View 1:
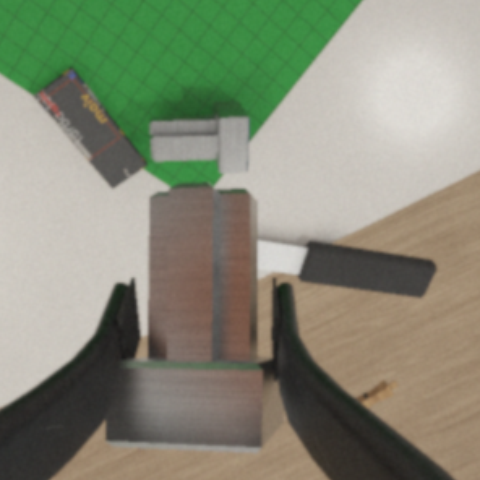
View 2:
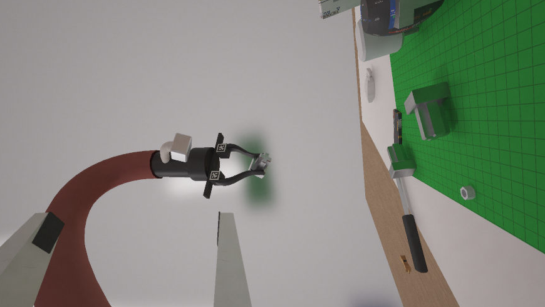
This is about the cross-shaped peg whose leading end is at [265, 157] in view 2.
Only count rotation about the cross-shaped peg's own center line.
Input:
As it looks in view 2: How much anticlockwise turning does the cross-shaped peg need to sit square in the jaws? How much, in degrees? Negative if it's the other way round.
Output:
+11

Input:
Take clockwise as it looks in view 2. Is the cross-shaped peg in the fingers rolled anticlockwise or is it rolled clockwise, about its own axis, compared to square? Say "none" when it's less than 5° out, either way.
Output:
Clockwise

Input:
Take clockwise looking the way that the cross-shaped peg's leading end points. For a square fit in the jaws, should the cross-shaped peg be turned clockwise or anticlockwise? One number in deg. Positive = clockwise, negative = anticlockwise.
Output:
+11
